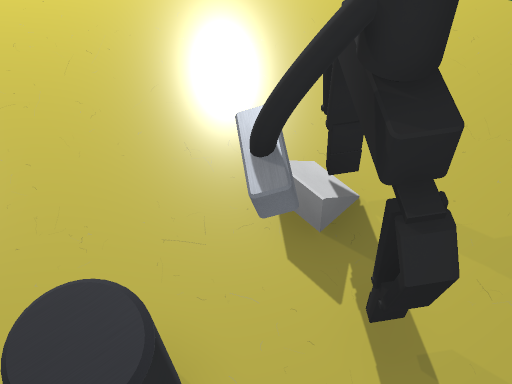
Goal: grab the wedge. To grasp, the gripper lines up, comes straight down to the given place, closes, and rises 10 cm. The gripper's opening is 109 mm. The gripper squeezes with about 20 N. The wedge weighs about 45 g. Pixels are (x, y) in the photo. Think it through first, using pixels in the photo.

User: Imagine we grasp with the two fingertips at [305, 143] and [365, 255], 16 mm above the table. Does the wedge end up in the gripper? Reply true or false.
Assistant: Way in: clear.
The fingers overlap it by 22 mm from their tips.
Width at the pads: 52 mm
Once gripped, the pads press on it about 20° from head-on.
Weight: about 45 g
Center of mass: [311, 190], 11 mm horizontally from the middle of where it's gripped
The pads can hold that.
Answer: true
